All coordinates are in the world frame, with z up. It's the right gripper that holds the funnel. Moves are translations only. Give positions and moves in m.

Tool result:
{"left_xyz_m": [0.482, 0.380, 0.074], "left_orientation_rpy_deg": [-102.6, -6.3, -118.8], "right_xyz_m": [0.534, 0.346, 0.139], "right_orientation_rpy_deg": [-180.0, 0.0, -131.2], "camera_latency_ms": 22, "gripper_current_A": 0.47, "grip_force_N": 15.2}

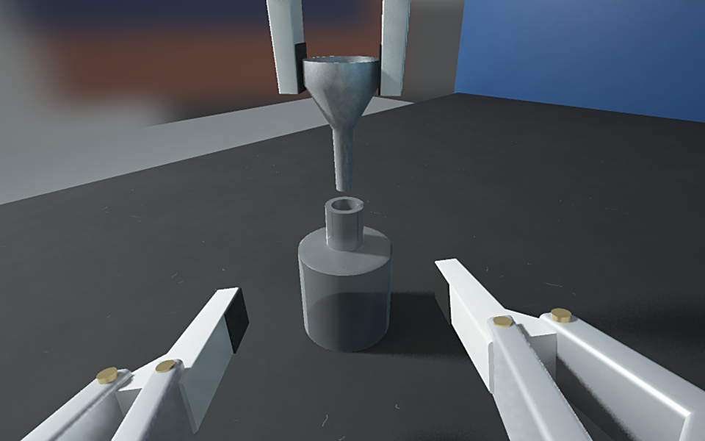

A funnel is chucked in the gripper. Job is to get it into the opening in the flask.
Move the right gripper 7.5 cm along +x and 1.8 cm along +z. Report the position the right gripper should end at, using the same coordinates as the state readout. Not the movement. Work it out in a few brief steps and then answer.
Now at [0.534, 0.346, 0.139]
Move by [0.075, 0.000, 0.018]
x: 0.534 + 0.075 = 0.609
y: 0.346 + 0.000 = 0.346
z: 0.139 + 0.018 = 0.157
So: [0.609, 0.346, 0.157]

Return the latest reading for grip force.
15.2 N
